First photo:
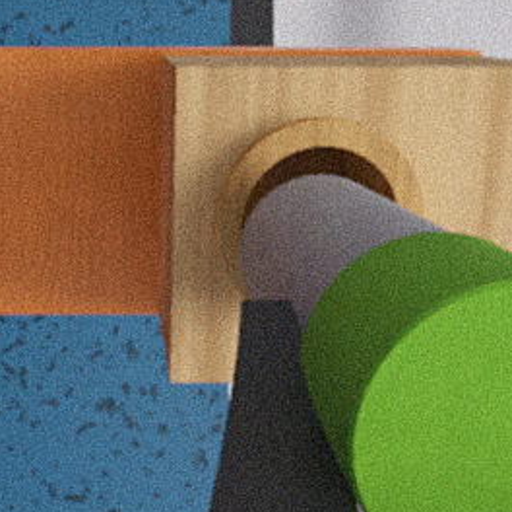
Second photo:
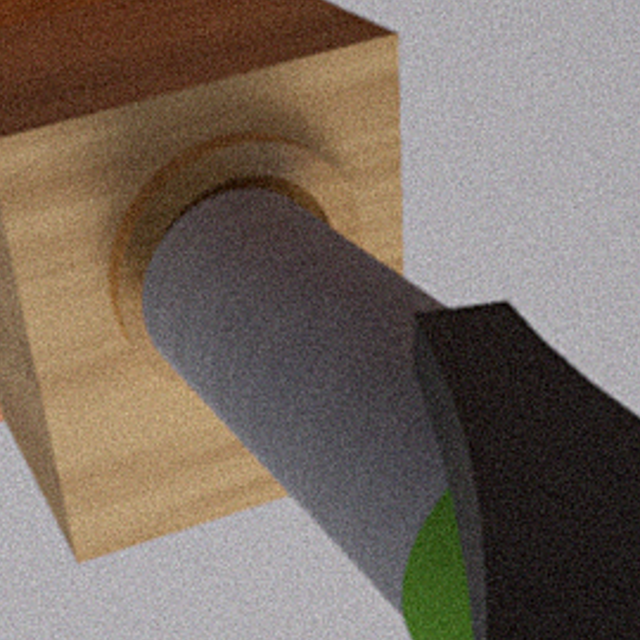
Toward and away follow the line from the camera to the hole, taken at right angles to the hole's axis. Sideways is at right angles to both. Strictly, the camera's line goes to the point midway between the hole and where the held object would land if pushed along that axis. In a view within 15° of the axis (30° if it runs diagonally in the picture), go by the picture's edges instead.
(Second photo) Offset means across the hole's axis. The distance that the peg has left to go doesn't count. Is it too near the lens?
Yes
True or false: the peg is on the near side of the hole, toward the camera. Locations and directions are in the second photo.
True
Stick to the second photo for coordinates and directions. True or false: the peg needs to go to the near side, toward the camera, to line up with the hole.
False
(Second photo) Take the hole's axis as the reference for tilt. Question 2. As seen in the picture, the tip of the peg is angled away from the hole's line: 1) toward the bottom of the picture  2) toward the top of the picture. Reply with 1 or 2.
1
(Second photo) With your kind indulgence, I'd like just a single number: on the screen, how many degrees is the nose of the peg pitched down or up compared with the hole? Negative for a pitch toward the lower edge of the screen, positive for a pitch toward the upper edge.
-2°
